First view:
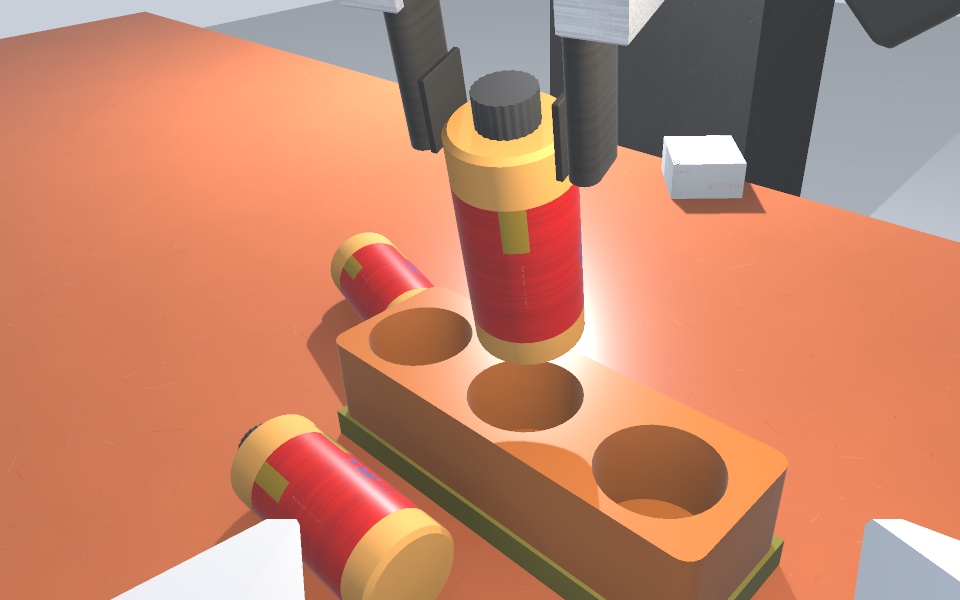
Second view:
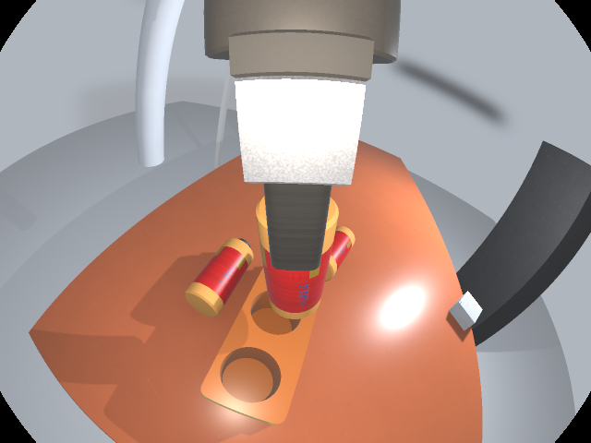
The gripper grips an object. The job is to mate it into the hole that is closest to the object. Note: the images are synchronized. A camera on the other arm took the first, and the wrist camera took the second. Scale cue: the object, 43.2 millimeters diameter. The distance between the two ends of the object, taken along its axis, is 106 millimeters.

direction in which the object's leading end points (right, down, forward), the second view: [-0.02, 0.76, 0.65]
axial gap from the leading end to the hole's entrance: 25 mm
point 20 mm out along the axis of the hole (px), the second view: (280, 300)
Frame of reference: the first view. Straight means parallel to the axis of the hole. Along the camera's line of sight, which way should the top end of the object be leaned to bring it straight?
Away from the camera
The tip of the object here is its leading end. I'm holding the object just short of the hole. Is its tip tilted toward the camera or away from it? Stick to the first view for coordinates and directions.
Away from the camera.
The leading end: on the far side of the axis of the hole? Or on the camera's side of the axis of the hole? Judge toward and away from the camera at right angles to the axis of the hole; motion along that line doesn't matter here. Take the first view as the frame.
far side
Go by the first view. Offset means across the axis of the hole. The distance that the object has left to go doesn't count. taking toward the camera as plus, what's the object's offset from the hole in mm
-11 mm
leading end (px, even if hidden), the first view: (530, 326)
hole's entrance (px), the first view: (525, 393)
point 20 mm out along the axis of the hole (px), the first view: (524, 352)
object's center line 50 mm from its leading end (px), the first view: (519, 230)
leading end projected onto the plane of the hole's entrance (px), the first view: (531, 377)
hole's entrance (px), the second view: (276, 311)
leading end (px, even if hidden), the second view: (294, 297)
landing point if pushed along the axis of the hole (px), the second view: (288, 310)
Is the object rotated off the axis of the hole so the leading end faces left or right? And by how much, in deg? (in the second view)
right, 12°
